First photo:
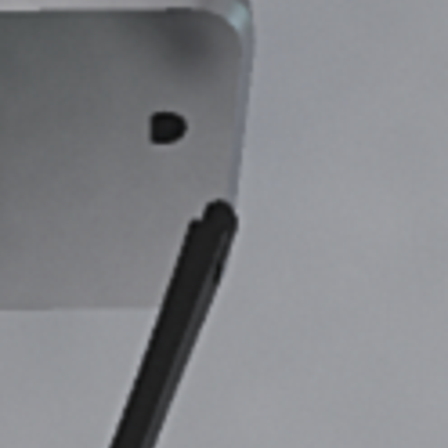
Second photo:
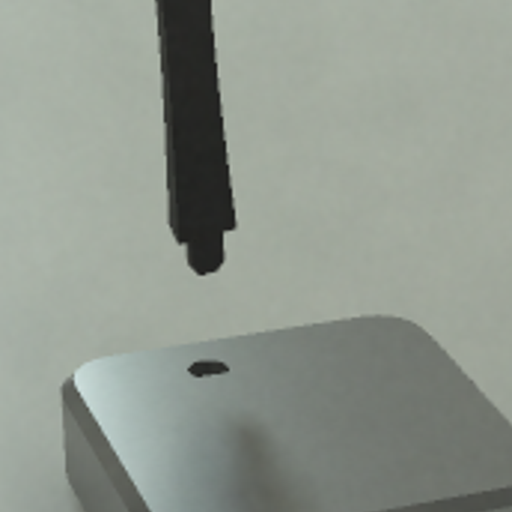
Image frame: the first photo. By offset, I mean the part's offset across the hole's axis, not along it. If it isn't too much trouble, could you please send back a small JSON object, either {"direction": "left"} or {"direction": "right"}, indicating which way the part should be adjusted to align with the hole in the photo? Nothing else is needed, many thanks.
{"direction": "left"}
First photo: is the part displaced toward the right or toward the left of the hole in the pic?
toward the right
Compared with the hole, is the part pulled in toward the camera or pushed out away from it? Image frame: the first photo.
Pushed out
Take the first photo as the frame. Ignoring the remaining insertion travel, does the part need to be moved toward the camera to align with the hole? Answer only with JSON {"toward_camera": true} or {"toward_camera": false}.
{"toward_camera": true}
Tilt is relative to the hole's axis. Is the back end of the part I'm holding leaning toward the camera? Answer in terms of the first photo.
Yes.
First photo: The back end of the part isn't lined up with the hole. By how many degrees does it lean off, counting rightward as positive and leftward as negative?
-17°
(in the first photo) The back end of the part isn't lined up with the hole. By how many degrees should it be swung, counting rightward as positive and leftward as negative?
+17°
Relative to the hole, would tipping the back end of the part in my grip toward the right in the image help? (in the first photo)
Yes
